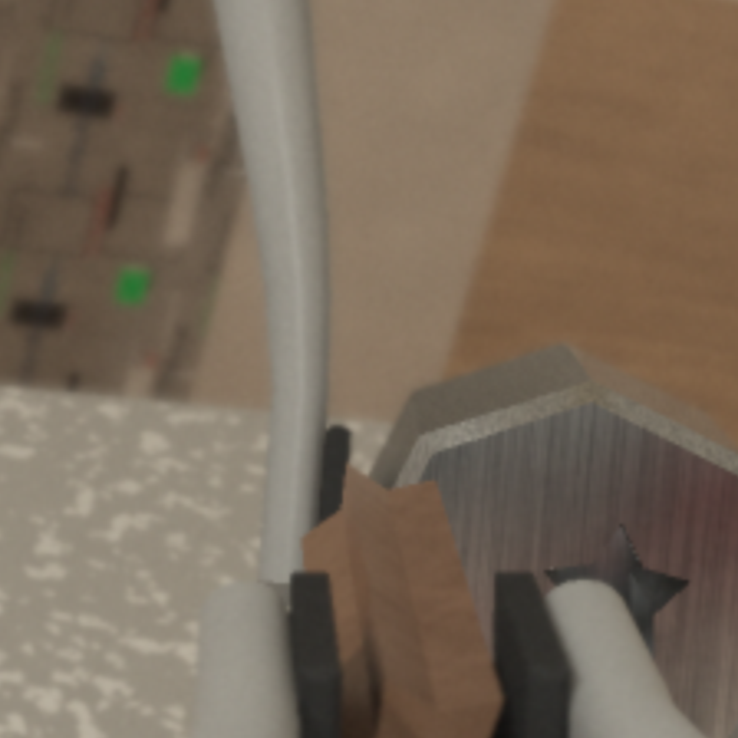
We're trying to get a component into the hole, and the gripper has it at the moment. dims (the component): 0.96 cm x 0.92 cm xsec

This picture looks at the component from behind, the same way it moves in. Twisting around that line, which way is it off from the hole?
Counterclockwise.

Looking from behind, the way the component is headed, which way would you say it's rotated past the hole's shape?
Counterclockwise.

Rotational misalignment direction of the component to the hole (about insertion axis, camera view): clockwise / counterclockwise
counterclockwise

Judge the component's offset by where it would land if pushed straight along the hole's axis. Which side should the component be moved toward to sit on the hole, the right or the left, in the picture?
right

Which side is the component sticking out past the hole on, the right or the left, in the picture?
left

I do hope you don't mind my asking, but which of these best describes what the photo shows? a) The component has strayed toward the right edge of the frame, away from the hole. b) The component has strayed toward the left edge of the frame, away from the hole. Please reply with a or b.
b

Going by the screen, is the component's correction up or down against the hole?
The correction is down on the screen.

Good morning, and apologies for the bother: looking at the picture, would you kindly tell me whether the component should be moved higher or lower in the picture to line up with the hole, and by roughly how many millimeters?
Lower, by 11.4 mm

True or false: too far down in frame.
False

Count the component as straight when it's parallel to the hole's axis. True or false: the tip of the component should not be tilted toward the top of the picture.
True

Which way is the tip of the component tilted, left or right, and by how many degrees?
Left, 3 degrees

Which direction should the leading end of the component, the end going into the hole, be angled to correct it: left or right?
right
